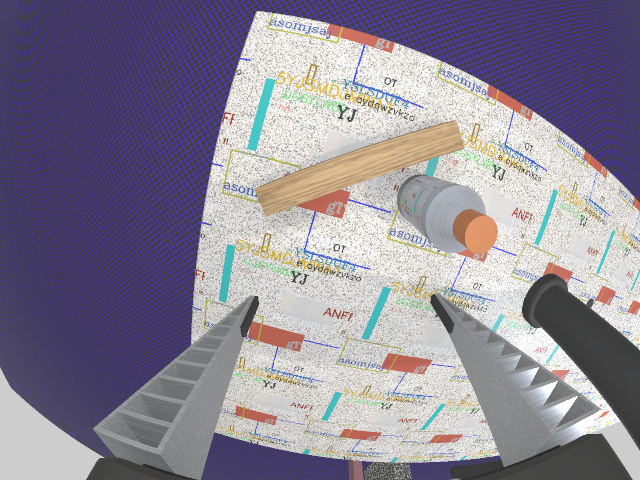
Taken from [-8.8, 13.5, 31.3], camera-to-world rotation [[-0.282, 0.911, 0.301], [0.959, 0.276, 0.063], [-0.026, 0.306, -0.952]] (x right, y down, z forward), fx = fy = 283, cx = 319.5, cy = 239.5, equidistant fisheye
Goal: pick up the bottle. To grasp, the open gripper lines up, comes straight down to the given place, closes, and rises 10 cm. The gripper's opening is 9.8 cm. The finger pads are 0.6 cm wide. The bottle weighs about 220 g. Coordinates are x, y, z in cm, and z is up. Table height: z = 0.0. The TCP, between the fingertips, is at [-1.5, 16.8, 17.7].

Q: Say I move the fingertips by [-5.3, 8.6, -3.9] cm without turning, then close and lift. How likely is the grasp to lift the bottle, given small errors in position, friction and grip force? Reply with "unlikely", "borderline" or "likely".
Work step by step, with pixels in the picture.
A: Open fingertips: [416, 235] and [529, 235]
Their height above the table: 13.8 cm
Way in: clear.
The fingers overlap it by 0.4 cm from their tips.
Width at the pads: 2.7 cm
Once gripped, the pads press on it head-on.
Weight: about 220 g
Center of mass: [439, 209], 0.2 cm horizontally from the middle of where it's gripped
The pads can hold that.
Answer: likely
